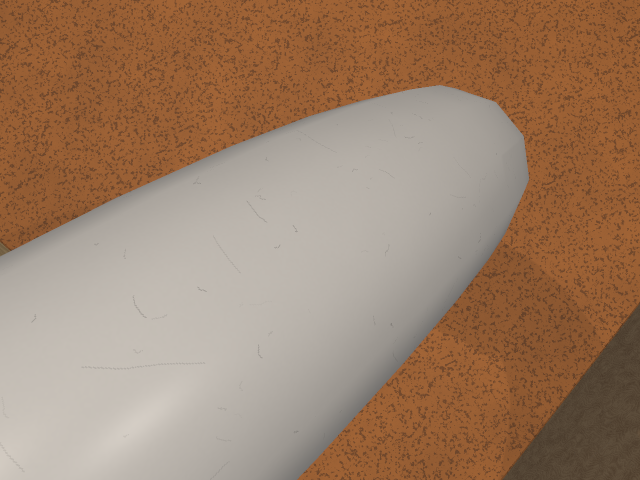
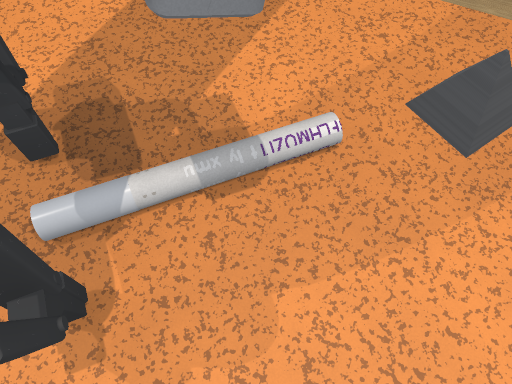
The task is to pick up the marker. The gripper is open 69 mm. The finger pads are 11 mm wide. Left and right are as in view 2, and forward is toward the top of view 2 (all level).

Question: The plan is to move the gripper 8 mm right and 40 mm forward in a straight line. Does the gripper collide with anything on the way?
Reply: Yes
